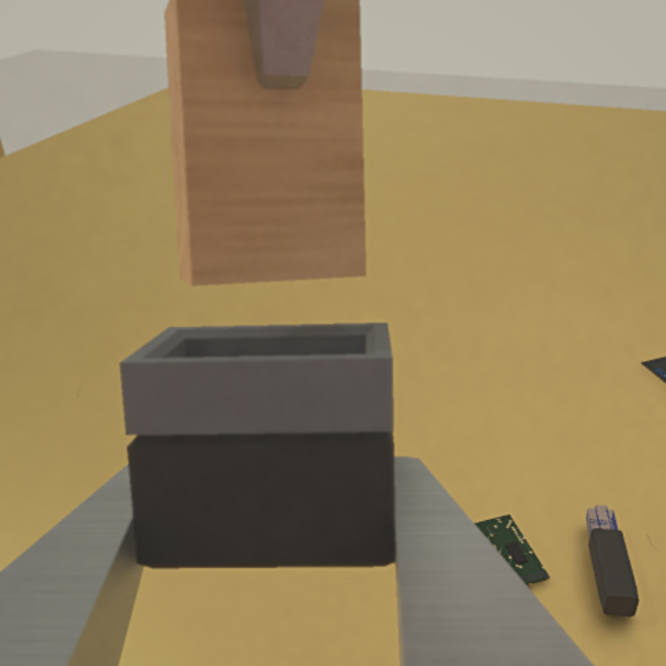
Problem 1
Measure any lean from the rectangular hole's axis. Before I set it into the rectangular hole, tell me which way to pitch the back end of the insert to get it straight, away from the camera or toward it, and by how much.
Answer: Toward the camera by 3°
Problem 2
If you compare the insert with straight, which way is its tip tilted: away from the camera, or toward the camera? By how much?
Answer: Toward the camera, 3 degrees
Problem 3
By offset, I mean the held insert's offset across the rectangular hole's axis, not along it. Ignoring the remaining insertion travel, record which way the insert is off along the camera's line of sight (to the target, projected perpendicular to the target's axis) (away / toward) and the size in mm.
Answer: Away, 3 mm
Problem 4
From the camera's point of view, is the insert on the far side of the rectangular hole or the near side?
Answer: The far side
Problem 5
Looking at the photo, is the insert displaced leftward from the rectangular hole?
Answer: No
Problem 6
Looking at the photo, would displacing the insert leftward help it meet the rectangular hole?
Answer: Yes
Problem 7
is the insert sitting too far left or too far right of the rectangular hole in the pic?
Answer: too far right
